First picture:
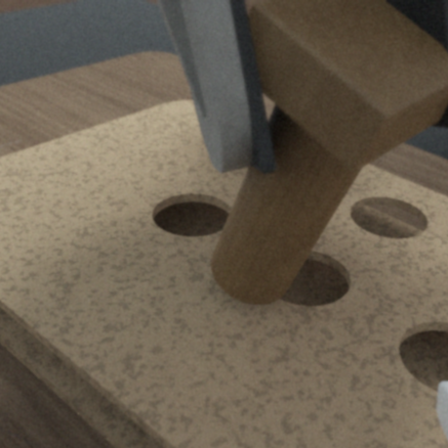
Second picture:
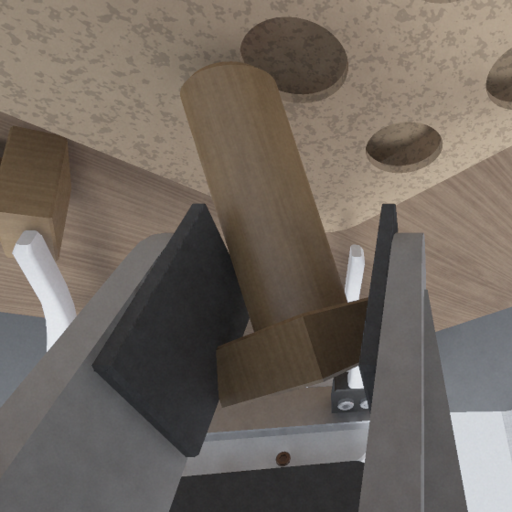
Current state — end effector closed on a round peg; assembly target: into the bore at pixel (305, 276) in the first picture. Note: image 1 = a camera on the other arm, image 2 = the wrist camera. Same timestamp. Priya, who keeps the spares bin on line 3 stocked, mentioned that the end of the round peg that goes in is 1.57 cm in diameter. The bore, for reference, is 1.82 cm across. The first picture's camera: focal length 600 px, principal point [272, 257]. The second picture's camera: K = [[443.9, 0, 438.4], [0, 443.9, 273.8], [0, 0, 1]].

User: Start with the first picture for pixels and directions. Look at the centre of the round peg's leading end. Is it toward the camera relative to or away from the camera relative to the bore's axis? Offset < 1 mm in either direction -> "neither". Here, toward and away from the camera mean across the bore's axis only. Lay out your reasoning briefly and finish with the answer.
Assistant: The first picture: tip at [248, 275], bore at [305, 276]
The second picture: tip at [227, 83], bore at [296, 64]
Let g be the gap along the axis, d the offset away from the first picture's camera, and s the offset to the right in the first picture
s ≈ -11.1 mm
In the first picture it looks -1.3 mm out along the axis: 0.79 g + 0.61 d + 0.04 s = -1.3
In the second picture it looks 3.8 mm out along the axis: 0.66 g - 0.74 d + 0.09 s = 3.8
Solving: g = 2.3 mm, d = -4.4 mm
Final answer: Toward
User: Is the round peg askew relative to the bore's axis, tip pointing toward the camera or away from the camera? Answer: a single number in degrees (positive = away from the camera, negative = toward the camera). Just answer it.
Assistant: 14
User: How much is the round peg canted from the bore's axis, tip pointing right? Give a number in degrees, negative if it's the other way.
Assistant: -16
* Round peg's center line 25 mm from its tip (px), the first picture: [293, 186]
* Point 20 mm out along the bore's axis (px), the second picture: [301, 156]
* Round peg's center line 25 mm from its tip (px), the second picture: [271, 218]
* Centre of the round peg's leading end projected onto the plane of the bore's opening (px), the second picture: [227, 73]
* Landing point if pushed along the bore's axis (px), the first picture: [247, 284]
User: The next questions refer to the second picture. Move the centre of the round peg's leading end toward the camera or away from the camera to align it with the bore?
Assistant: Toward
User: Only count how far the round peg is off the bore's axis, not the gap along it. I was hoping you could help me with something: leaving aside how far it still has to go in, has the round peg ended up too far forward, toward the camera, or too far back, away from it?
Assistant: back
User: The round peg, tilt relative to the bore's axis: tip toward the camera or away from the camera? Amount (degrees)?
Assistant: 14° toward
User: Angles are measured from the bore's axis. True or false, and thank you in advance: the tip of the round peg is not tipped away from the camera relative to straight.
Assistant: True
